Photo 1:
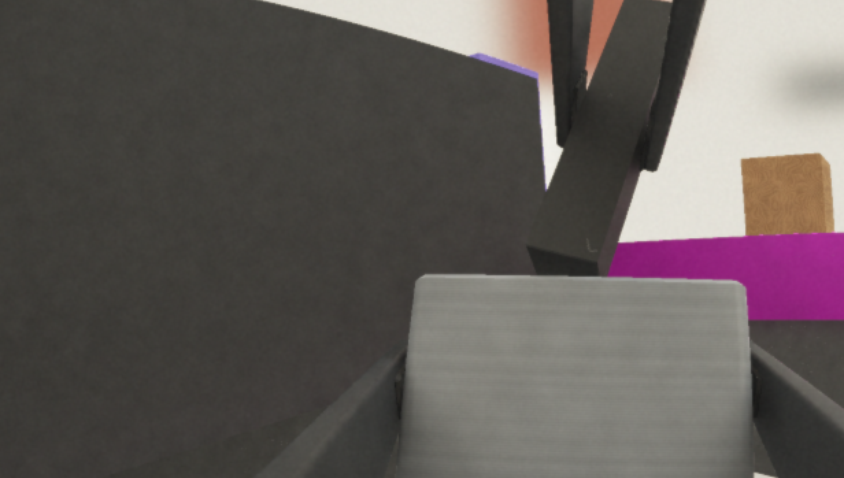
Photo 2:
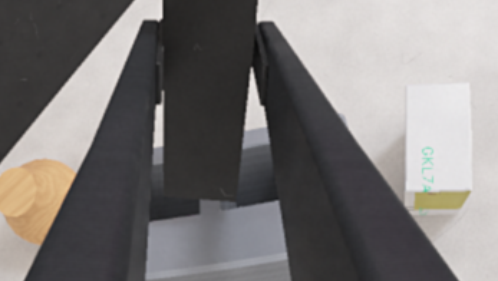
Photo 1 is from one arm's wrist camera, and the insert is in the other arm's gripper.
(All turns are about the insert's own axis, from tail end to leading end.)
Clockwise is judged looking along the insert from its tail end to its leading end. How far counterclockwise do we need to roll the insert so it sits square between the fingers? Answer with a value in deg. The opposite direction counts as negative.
5
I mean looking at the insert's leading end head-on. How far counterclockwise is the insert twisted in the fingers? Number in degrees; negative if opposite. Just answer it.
5
